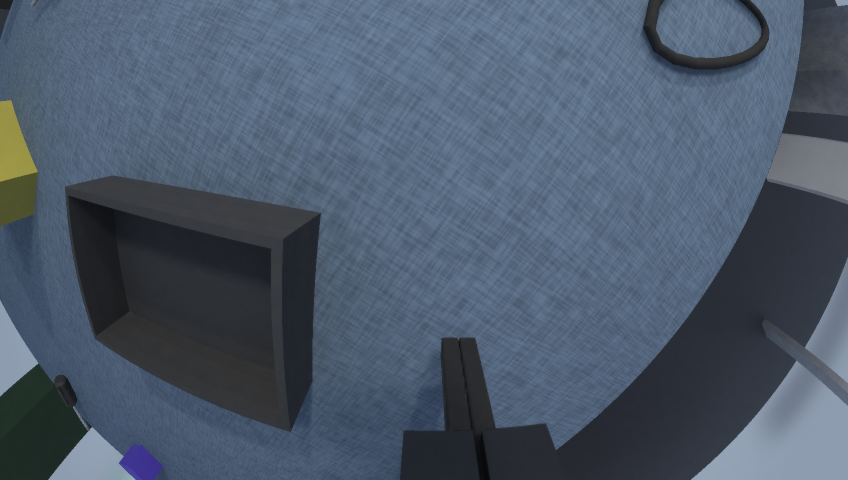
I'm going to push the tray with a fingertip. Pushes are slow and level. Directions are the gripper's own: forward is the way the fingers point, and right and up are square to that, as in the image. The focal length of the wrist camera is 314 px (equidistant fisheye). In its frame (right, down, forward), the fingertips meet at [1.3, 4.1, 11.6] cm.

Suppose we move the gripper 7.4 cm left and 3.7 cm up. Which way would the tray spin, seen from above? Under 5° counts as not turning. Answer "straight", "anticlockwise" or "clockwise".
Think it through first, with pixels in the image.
The push goes from [457, 346] to [258, 251].
In the image, it goes mostly left.
The center of mass is at [178, 286]. Projected to the push's height, it's at [168, 293].
The push's line passes above the center of mass.
Pushing left, above the center of mass, turns it counterclockwise.
Answer: anticlockwise

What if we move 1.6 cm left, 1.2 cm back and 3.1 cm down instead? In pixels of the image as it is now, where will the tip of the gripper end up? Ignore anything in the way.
[414, 421]

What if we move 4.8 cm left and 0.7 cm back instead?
[329, 352]

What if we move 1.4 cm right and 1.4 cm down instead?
[488, 371]
